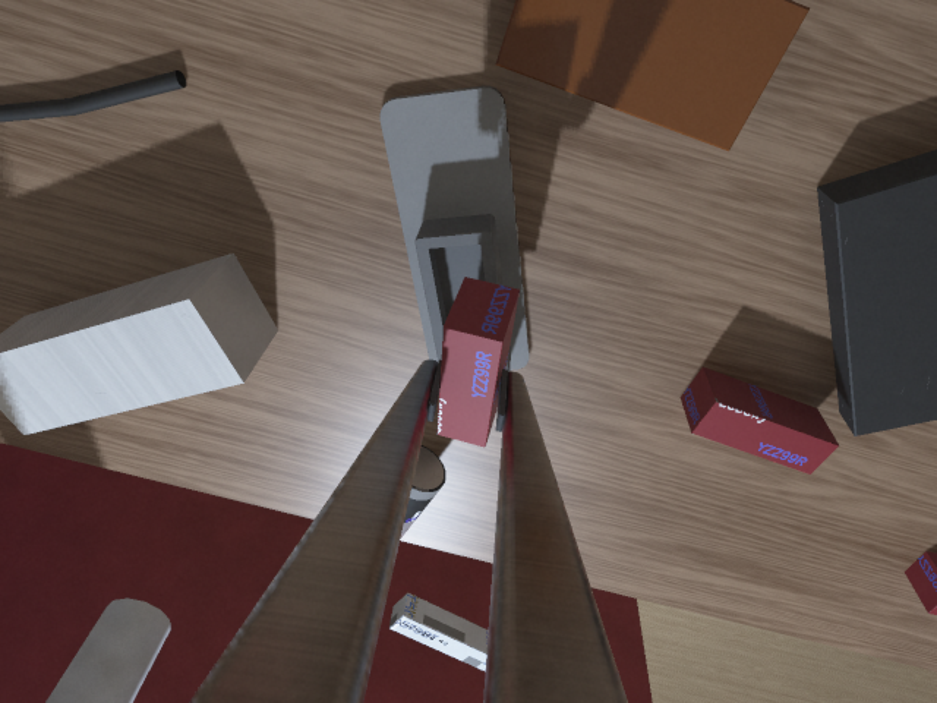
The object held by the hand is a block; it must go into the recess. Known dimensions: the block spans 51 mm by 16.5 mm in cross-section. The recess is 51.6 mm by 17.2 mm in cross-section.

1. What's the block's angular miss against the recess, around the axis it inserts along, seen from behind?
14 degrees clockwise
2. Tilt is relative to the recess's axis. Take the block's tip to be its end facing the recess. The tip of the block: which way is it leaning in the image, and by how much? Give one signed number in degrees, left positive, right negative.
-8°
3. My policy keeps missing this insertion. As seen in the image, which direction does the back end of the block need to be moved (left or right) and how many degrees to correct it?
Right, 8 degrees
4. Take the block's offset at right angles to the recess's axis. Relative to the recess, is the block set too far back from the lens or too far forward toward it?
Too far forward toward the lens, 2.2 mm.
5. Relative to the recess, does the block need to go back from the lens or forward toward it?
Back from the lens, 2.2 mm.
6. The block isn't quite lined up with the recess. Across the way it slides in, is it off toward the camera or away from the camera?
toward
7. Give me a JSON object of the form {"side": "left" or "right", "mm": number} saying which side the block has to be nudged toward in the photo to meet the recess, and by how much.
{"side": "left", "mm": 7.8}
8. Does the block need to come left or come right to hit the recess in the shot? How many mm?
Left, 7.8 mm
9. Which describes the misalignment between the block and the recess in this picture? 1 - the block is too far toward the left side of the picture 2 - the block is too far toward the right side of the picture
2
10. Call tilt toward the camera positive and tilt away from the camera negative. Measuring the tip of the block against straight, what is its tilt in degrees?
+14°
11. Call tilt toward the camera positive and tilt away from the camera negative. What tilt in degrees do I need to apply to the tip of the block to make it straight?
-14°
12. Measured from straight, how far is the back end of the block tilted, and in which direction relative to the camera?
14°, away from the camera
